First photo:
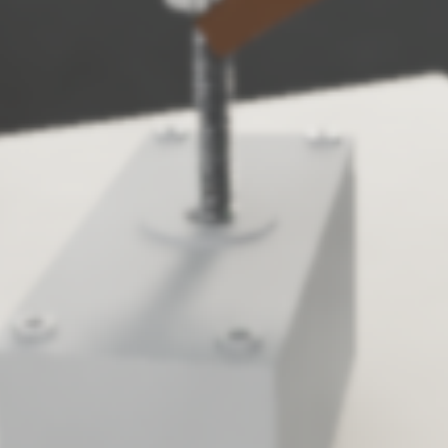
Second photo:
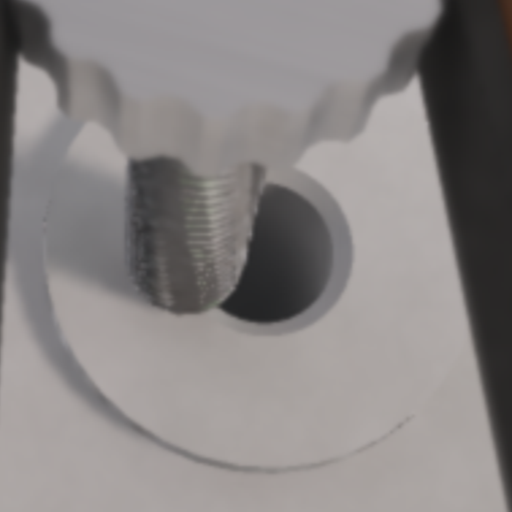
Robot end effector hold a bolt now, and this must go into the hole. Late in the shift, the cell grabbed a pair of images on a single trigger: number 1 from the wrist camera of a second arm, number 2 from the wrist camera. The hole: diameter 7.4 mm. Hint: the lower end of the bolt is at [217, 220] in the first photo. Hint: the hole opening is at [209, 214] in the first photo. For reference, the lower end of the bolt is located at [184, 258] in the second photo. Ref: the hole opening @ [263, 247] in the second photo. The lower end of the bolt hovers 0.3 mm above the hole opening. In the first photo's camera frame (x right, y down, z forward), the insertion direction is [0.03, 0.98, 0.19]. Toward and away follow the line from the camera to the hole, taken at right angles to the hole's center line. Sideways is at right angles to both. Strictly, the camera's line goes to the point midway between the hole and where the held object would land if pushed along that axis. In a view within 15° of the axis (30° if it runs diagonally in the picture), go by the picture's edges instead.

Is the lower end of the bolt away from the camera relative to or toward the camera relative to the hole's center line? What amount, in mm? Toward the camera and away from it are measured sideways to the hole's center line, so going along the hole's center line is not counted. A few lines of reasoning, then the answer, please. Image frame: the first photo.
The first photo: bottom at [217, 220], hole at [209, 214]
The second photo: bottom at [184, 258], hole at [263, 247]
Let g be the gap along the axis, d the offset away from the first photo's camera, and s the offset to the right in the first photo
s ≈ 1.2 mm
In the first photo it looks -1.0 mm out along the axis: 0.94 g + 0.35 d = -1.0
In the second photo it looks -3.2 mm across the axis (right is positive): 0.93 d + 0.38 s = -3.2
Solving: g = 0.4 mm, d = -3.9 mm
Final answer: toward, 3.9 mm
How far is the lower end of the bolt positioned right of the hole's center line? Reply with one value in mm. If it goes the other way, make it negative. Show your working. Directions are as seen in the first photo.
Bottom at [217, 220], hole at [209, 214]
Gap along the axis ≈ 0.3 mm
Pushed straight in, it lands at [217, 222]
Its miss has a component of 7.3 px right
Scale that way ≈ 6.19 px/mm
Offset = 7.3 / 6.19 = 1.2 mm
Final answer: 1.2
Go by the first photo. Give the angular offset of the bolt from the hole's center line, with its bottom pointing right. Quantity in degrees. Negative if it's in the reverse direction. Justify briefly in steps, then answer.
Bottom at [217, 220]
20 mm back along its center line: [214, 104]
If it were straight, that would be at [213, 101]
The difference has a component of 1.1 px right
At about 6.39 px/mm, that's 1.1 / 6.39 = 0.2 mm
Its top leans asin(0.2 / 20) = 1° that way, so its bottom points left
Final answer: -1
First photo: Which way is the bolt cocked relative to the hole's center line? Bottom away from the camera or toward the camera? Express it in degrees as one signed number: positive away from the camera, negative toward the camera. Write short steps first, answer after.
If it were straight, the bolt would be seen about 70° from end-on
It's seen about 66° from end-on
Its top leans 70 - 66 = 4° toward the camera, so its bottom points away from the camera
Final answer: 4
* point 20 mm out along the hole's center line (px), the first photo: [205, 96]
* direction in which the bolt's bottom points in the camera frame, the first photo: [0.02, 0.97, 0.26]
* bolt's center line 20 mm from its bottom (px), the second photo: [200, 132]
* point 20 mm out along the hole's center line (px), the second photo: [332, 119]
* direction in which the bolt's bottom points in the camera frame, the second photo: [0.00, 0.33, 0.94]
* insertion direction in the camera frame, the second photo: [-0.07, 0.33, 0.94]
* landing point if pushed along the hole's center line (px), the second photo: [183, 260]
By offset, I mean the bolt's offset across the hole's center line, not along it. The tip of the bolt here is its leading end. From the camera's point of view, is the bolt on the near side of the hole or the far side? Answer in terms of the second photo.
The near side.
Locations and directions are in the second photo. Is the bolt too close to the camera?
Yes.
